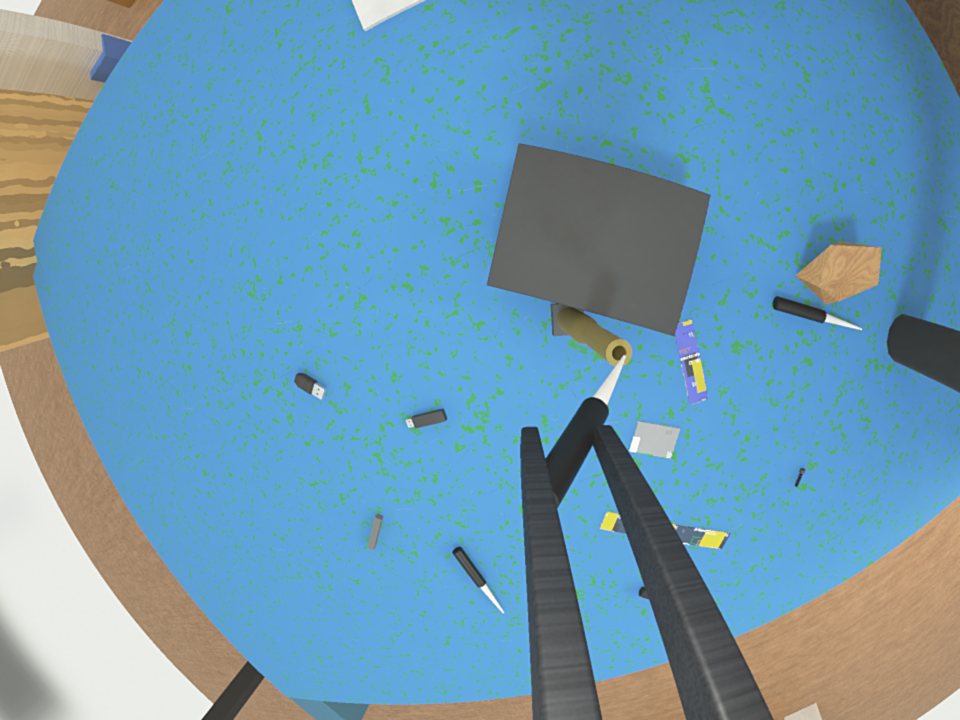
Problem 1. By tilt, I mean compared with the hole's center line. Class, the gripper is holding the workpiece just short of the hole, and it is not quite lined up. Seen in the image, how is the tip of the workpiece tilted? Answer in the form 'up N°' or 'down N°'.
up 13°
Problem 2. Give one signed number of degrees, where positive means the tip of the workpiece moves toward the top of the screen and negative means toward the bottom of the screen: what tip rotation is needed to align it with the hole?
-13
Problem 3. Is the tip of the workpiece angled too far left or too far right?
Too far right
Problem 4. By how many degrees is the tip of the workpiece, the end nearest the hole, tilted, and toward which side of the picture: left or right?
31° to the right
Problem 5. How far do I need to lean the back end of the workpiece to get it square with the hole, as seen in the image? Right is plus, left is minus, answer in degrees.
31°
